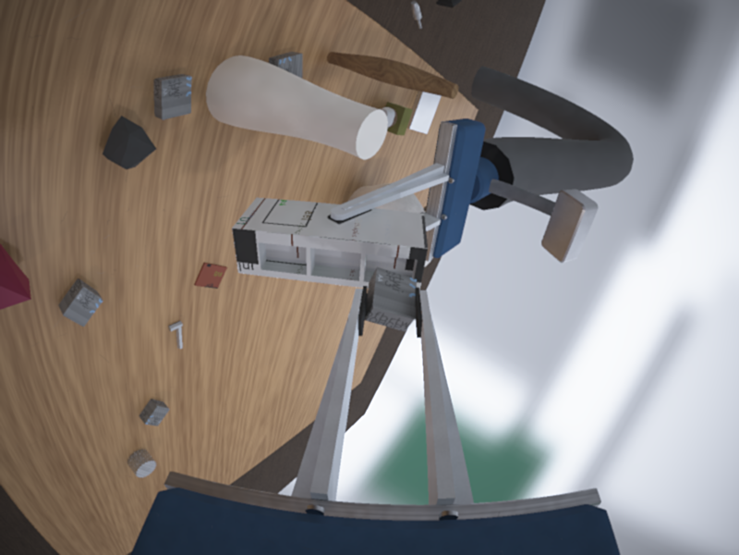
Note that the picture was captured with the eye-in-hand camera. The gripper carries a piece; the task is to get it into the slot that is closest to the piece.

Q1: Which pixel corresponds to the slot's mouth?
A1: (389, 271)
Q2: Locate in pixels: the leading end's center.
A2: (392, 279)
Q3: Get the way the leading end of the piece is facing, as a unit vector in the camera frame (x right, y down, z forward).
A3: [0.09, -0.72, 0.69]
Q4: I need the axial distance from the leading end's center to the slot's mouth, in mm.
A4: 11.7
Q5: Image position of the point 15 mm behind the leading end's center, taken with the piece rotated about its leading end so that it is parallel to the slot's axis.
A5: (391, 297)
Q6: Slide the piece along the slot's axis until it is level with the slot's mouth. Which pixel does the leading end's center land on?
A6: (393, 267)
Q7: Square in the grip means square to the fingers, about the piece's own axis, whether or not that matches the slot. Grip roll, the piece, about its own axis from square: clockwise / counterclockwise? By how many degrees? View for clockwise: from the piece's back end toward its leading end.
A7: 21 degrees clockwise
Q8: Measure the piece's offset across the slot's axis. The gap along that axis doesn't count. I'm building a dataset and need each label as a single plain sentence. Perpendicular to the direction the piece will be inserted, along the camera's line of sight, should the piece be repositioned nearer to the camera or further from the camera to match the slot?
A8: It should be repositioned further from the camera.
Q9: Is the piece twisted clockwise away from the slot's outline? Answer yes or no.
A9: Yes
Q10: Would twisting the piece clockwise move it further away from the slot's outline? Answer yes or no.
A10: Yes
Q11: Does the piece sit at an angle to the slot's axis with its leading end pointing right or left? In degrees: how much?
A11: 1 degree right
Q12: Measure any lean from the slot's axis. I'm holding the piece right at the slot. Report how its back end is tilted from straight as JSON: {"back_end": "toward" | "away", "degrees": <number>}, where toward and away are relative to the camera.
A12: {"back_end": "away", "degrees": 11}
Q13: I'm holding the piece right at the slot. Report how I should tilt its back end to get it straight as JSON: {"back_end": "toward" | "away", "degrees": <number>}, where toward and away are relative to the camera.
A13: {"back_end": "toward", "degrees": 11}
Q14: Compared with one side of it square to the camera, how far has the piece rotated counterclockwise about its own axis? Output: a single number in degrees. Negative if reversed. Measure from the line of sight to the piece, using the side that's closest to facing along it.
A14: -19
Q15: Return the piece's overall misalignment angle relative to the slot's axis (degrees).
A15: 11
